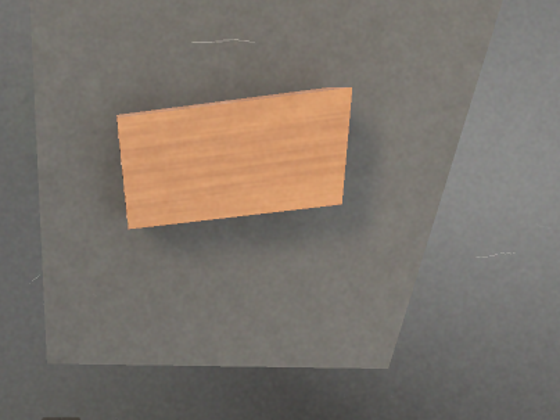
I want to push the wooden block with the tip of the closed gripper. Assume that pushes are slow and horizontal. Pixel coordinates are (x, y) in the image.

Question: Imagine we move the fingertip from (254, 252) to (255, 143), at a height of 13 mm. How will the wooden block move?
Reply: It slides, and turns counterclockwise by about 25° (seen from above).
